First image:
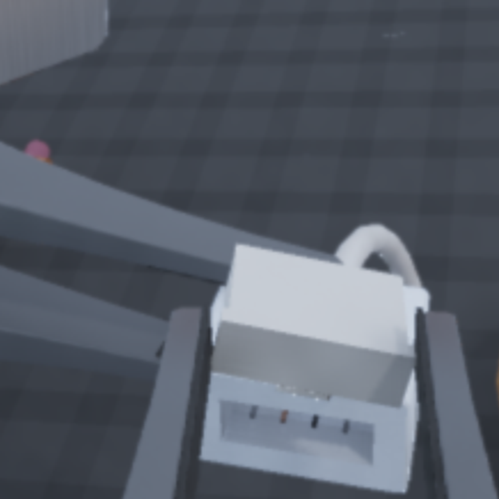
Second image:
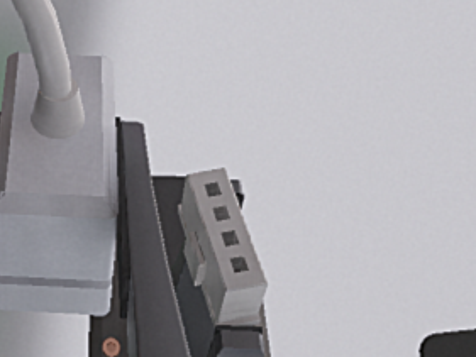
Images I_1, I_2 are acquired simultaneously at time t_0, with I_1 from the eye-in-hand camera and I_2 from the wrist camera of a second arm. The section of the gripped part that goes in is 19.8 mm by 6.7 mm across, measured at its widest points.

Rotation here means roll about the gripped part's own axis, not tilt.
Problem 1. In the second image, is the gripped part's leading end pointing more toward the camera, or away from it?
Toward

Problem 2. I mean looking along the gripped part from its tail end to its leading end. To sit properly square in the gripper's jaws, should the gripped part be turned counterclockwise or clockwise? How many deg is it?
Counterclockwise, 13 degrees
